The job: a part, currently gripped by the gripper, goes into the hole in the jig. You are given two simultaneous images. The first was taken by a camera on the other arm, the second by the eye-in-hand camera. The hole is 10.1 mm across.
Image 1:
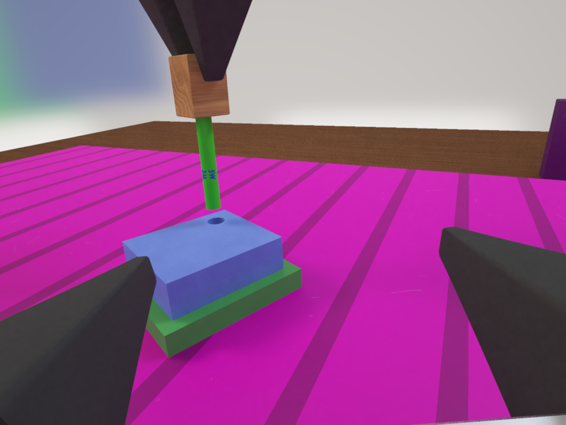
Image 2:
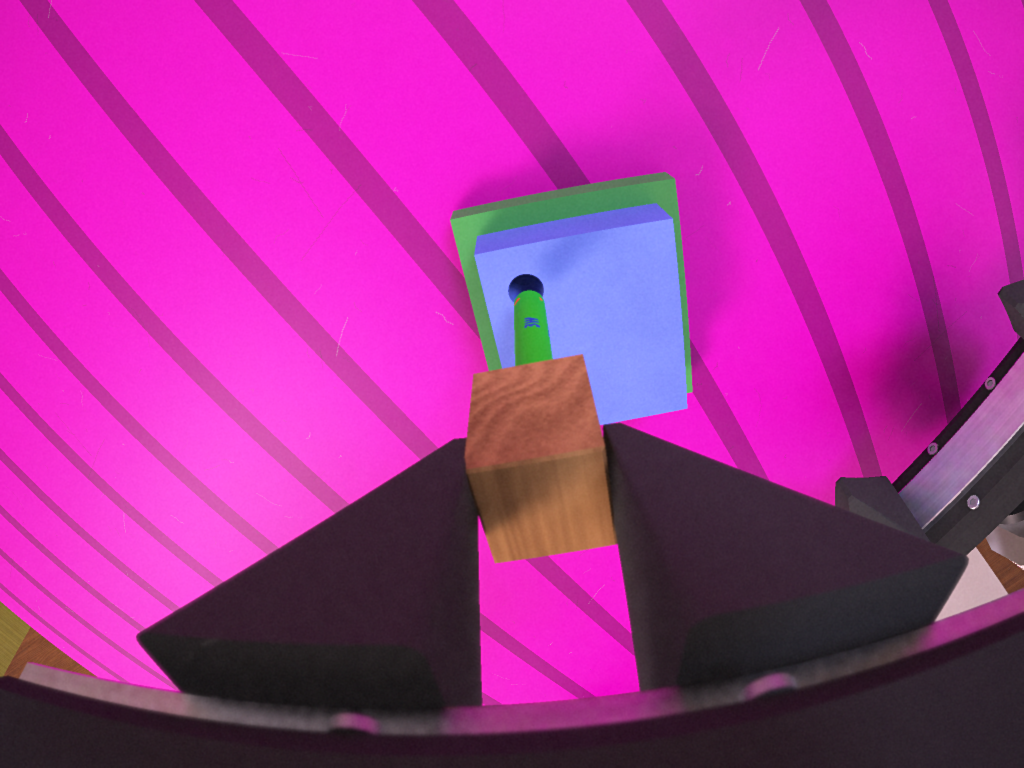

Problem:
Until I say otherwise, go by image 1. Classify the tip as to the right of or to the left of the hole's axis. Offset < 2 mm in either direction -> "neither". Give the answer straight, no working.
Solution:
neither
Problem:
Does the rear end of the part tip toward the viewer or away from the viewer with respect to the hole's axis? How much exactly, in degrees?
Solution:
away, 1°
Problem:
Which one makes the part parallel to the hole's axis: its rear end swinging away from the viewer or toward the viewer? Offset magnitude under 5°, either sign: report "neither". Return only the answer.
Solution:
neither
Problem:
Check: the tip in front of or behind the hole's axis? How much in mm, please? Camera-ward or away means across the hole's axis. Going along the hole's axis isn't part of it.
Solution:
in front, 1 mm
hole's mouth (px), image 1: (216, 220)
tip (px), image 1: (213, 207)
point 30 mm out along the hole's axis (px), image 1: (210, 171)
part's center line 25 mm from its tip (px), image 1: (208, 164)
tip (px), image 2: (529, 305)
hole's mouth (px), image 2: (526, 290)
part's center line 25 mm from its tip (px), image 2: (532, 346)
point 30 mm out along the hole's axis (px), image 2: (530, 337)
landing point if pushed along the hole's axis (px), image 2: (528, 292)
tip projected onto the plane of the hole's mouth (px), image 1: (215, 221)
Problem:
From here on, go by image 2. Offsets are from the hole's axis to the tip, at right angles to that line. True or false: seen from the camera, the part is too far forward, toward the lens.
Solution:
False
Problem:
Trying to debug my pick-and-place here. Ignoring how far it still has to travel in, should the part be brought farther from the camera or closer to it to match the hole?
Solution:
Closer
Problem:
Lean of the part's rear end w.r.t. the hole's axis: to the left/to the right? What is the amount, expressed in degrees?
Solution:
0°
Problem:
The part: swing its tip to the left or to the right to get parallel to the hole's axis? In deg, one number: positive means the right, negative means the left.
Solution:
0
